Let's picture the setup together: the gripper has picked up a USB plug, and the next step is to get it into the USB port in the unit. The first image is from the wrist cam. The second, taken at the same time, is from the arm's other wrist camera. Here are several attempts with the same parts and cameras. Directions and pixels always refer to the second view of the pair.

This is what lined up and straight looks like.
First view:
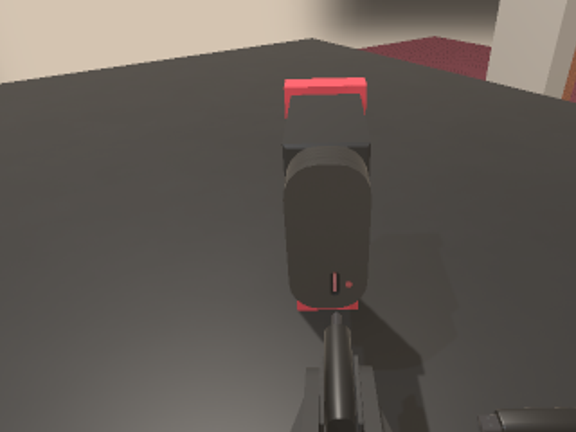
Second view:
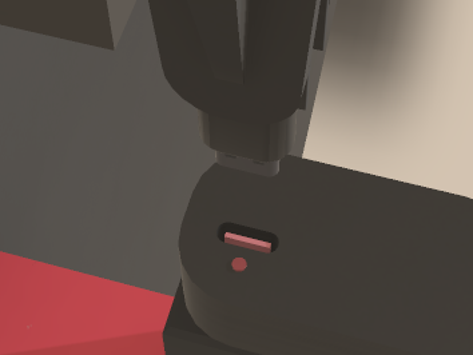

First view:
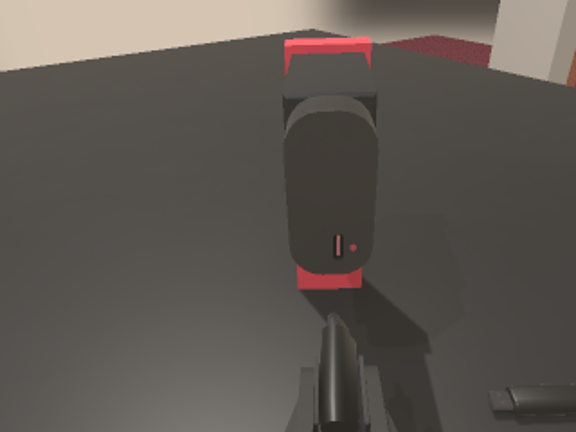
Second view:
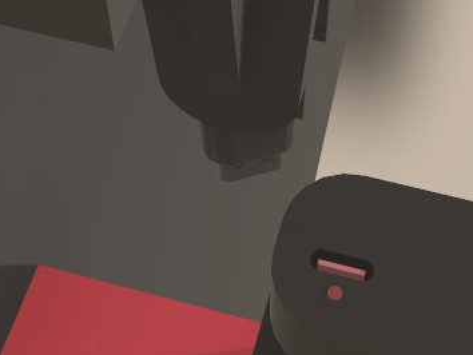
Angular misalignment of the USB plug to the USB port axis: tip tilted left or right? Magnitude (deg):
right, 1°
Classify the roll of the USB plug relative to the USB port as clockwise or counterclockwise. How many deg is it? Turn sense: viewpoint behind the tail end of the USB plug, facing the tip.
counterclockwise, 31°
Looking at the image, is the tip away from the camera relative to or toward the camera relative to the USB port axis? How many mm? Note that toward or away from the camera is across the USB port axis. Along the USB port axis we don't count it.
away, 2.8 mm
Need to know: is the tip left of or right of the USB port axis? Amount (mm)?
left, 12.8 mm
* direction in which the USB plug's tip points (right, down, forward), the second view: [0.02, 0.64, 0.77]

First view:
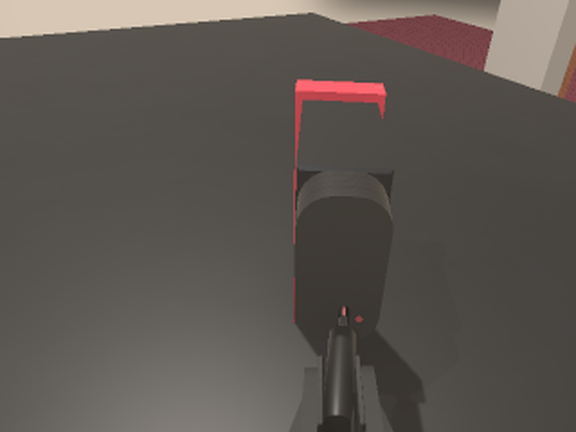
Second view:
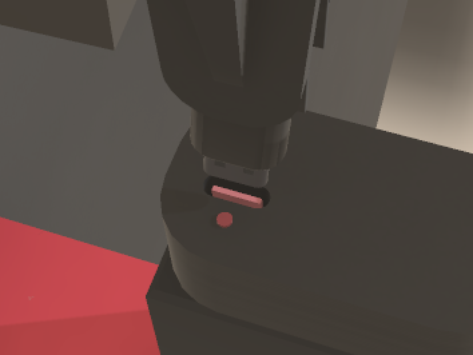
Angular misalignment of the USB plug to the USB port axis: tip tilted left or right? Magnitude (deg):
left, 6°
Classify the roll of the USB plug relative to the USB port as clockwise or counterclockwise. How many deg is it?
counterclockwise, 4°
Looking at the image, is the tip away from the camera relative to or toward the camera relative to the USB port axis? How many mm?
away, 0.3 mm
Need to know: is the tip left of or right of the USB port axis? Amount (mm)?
right, 0.1 mm
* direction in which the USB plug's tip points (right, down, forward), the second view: [-0.06, 0.66, 0.75]
